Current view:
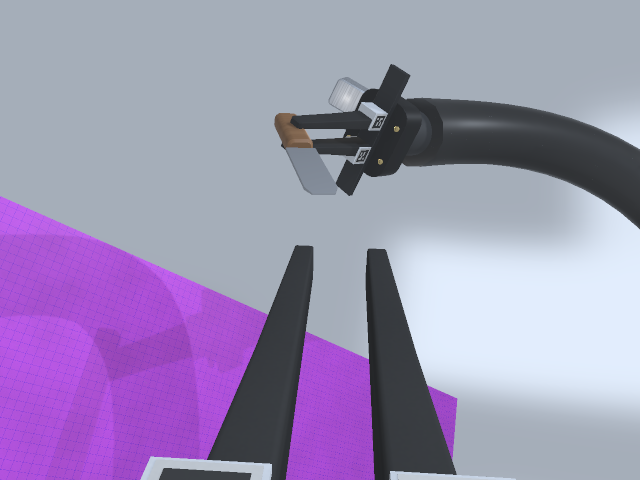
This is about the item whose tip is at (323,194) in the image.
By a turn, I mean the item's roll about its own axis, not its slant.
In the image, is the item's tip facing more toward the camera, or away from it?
toward
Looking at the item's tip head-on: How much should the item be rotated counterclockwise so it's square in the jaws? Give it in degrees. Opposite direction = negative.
-14.2
